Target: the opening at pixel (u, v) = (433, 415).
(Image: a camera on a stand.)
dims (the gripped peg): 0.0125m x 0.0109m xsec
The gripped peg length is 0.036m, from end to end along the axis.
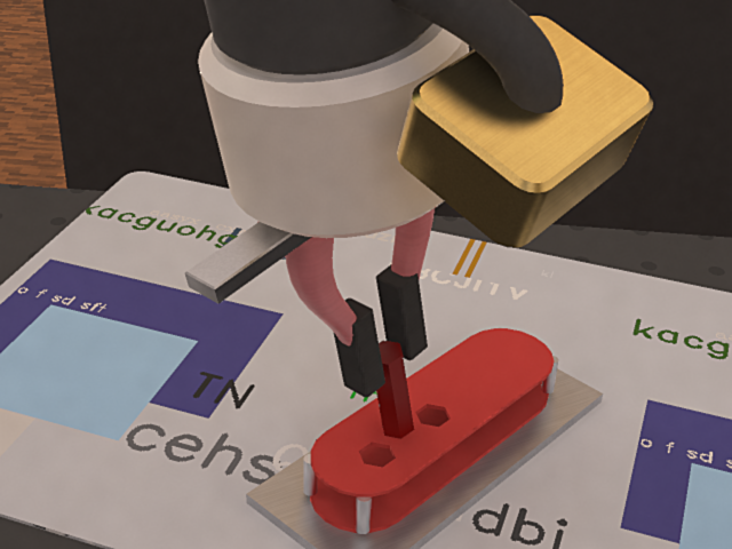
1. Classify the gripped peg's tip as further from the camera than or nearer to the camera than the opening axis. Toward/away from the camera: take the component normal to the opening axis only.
Nearer

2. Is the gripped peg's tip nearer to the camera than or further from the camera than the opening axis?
Nearer

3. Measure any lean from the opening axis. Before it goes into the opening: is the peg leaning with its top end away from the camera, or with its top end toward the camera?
toward

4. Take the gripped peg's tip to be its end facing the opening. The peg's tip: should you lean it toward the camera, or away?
toward

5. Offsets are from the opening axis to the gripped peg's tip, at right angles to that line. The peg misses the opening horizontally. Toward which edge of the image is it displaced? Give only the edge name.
left

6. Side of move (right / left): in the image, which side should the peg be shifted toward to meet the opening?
Right

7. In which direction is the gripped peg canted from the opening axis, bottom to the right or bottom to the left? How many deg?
9 deg right

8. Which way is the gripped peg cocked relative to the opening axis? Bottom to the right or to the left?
Right

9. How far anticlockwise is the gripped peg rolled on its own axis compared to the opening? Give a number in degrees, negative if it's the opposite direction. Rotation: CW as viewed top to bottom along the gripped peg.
-9

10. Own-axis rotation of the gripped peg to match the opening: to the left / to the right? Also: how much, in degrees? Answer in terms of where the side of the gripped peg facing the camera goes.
9 deg right

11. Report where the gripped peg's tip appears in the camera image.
x=398, y=426

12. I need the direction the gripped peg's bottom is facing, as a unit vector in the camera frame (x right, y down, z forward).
[0.13, 0.78, 0.61]

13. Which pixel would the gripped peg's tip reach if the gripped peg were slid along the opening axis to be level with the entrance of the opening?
x=397, y=429

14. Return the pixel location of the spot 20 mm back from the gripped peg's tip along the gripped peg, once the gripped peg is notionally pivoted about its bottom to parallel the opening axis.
x=400, y=382
